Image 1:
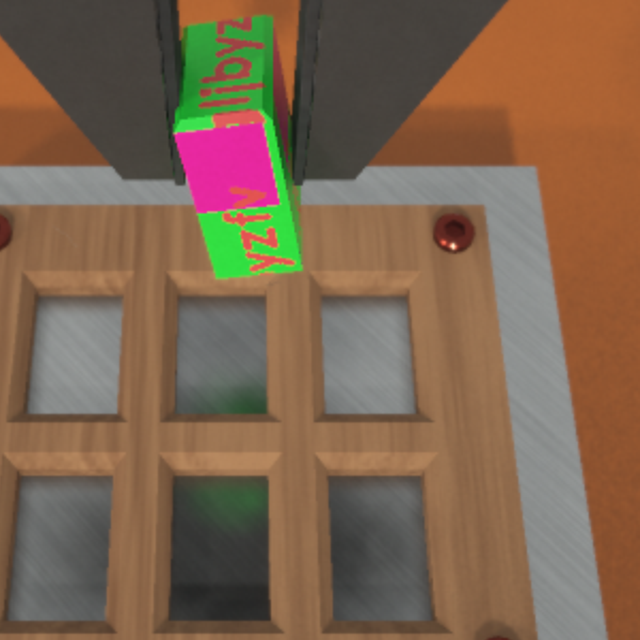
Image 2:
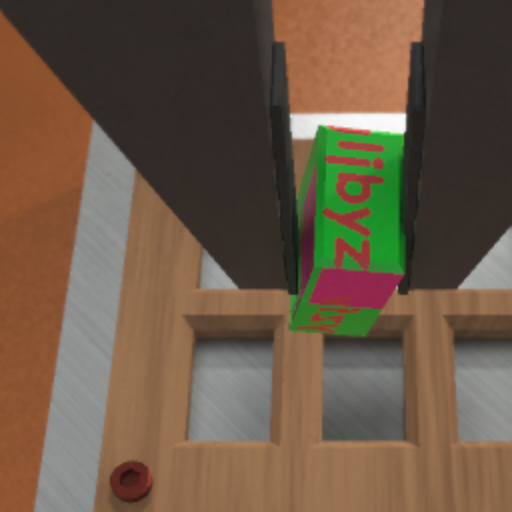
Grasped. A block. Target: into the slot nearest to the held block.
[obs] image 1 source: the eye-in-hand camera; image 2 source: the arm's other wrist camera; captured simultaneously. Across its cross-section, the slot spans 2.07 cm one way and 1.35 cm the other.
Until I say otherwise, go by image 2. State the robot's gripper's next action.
Swing the block's rear end 10° left and 13° away from the camera, pivoting on its lower end. Shift the block 5.2 mm right. Then push it straight in.
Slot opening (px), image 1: [221, 343]
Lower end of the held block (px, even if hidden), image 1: [260, 225]
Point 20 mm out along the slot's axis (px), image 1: [219, 280]
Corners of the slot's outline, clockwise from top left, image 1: [177, 281], [266, 281], [268, 409], [173, 409]
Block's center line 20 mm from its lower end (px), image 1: [231, 99]
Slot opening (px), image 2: [363, 378]
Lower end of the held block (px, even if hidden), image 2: [328, 274]
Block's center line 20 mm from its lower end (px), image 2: [354, 212]
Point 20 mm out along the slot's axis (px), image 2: [365, 314]
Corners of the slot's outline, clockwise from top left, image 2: [322, 324], [404, 324], [407, 436], [321, 436]
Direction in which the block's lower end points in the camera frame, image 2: [-0.17, 0.25, 0.95]
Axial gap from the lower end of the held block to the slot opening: 32.0 mm
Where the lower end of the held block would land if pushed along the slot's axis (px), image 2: [331, 385]
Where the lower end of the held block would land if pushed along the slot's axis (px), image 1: [256, 336]
